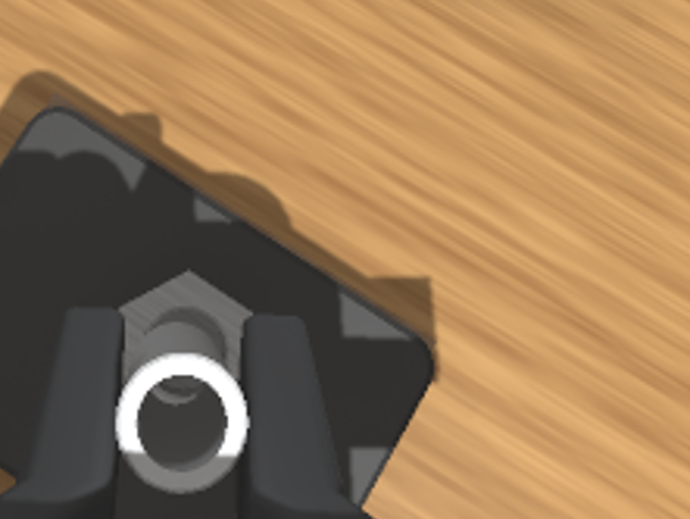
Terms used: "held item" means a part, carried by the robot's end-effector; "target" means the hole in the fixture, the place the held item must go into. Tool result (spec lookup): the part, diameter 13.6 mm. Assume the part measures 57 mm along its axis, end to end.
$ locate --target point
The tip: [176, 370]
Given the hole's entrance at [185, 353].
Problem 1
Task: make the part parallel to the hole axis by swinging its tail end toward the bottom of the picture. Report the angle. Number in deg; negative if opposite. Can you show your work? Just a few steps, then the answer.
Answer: Tip at [176, 370]
50 mm back along its center line: [181, 413]
If it were straight, that would be at [181, 413]
The difference has a component of 0.0 px toward the bottom of the picture
At about 9.86 px/mm, that's 0.0 / 9.86 = 0.0 mm
Its tail end leans asin(0.0 / 50) = 0° that way
So: 0
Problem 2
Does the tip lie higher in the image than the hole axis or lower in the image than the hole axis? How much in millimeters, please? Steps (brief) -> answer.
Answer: Tip at [176, 370], hole at [185, 353]
Gap along the axis ≈ 24.6 mm
Pushed straight in, it lands at [174, 356]
Its miss has a component of 3.5 px toward the bottom of the picture
Scale that way ≈ 6.31 px/mm
Offset = 3.5 / 6.31 = 0.6 mm
So: lower, 0.6 mm
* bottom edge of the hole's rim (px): [185, 397]
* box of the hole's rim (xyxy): [143, 310, 226, 396]
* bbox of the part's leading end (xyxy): [130, 322, 222, 419]
